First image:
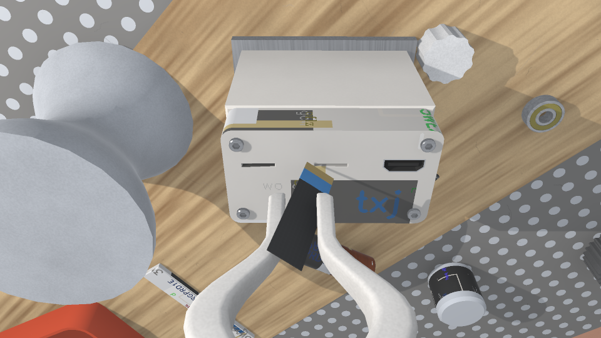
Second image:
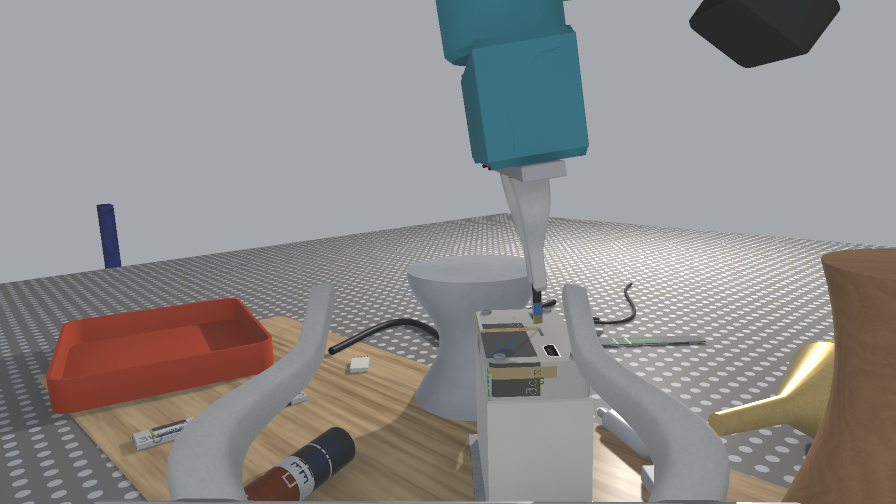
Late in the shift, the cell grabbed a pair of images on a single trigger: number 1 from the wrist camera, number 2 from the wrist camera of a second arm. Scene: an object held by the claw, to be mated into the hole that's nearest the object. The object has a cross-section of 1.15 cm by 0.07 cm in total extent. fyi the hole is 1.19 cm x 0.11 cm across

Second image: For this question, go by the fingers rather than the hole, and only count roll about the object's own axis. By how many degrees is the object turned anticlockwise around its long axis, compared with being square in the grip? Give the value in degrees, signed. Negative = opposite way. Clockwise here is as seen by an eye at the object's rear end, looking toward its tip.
-29

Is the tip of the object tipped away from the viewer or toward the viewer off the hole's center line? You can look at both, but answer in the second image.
Toward

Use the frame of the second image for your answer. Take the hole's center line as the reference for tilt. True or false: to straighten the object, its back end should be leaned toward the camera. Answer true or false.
true

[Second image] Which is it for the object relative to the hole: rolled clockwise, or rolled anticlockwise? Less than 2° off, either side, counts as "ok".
Clockwise

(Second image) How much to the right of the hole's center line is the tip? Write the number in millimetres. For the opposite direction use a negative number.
-1

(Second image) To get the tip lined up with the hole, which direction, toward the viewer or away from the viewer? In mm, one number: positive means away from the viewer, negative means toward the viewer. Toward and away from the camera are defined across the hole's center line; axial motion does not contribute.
-4
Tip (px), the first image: [320, 170]
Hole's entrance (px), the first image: [331, 165]
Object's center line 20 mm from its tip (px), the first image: [306, 205]
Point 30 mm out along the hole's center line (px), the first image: [336, 222]
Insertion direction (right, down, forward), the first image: [0.00, -0.59, 0.81]
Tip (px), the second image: [537, 323]
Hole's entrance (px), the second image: [540, 331]
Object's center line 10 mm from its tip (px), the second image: [537, 302]
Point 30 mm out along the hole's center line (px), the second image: [540, 269]
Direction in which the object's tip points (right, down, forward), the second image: [0.02, 1.00, -0.08]
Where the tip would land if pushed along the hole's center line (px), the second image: [537, 329]
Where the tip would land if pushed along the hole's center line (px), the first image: [319, 166]

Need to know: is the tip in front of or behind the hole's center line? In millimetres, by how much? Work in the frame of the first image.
0 mm

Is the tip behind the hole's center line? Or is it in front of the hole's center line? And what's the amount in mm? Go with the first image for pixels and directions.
0 mm
